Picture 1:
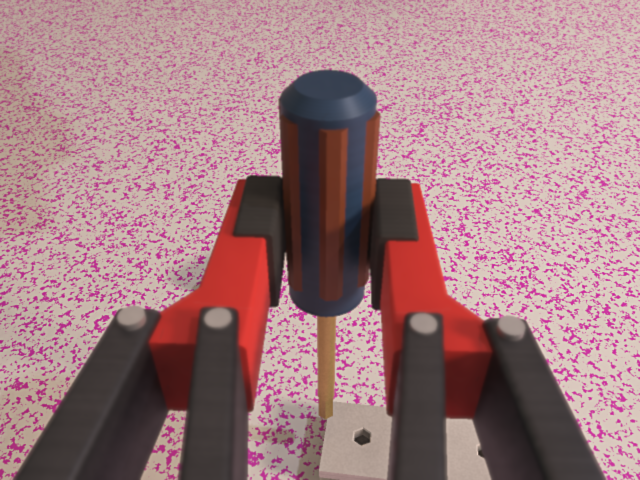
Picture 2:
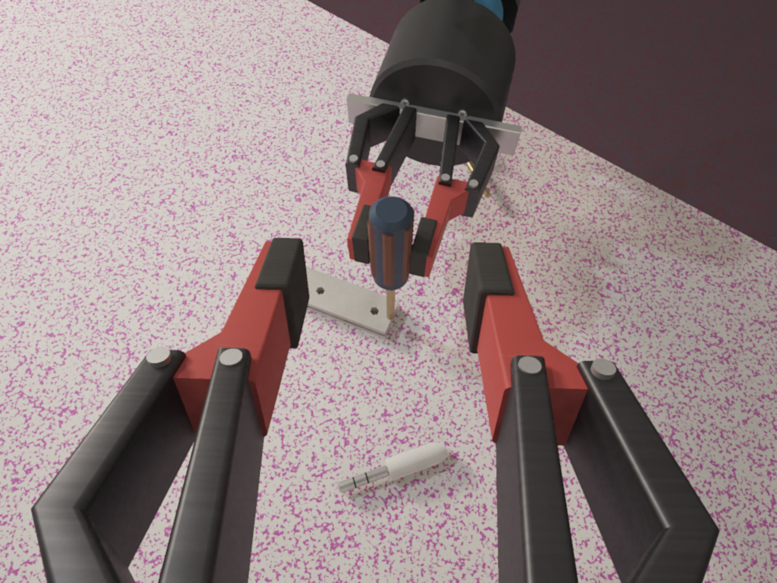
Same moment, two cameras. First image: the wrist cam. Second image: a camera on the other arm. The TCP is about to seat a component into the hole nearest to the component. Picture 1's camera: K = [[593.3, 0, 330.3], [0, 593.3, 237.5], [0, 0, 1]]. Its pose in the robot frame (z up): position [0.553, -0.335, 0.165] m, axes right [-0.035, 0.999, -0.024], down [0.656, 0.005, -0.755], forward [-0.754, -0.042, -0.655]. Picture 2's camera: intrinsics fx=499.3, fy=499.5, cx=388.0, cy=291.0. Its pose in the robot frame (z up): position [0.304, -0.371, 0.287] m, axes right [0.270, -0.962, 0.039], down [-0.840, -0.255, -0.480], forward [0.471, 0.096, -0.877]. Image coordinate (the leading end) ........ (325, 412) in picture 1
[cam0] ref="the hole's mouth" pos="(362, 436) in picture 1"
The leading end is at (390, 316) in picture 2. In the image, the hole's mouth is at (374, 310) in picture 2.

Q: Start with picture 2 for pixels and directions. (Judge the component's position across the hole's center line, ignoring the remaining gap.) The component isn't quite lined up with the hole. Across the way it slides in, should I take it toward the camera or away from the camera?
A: away
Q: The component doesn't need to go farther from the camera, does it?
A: Yes, it does.
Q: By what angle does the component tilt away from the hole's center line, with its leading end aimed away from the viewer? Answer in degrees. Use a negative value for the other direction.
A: 1.3
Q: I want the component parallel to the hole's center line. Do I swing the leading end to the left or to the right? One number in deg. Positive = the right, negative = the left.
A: -2.2
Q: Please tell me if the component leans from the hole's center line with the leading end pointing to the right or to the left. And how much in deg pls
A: 2.2° right
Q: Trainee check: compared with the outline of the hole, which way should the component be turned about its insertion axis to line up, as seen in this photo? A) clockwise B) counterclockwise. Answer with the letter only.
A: A
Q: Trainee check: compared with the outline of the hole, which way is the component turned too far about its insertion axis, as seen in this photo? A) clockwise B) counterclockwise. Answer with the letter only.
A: B
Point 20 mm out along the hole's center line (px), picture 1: (362, 401)
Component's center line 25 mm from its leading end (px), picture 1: (326, 363)
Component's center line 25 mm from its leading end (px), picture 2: (390, 299)
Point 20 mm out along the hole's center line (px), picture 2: (375, 296)
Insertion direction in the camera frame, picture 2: [-0.04, 0.48, 0.88]
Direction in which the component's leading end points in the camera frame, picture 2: [0.00, 0.46, 0.89]
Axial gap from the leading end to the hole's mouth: 6.7 mm
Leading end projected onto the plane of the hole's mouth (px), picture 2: (390, 321)
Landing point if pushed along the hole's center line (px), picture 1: (326, 424)
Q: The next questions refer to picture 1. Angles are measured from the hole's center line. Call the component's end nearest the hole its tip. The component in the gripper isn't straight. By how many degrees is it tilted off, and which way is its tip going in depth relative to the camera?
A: 1.7°, tip toward the camera
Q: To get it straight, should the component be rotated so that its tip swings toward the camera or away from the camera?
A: Away from the camera
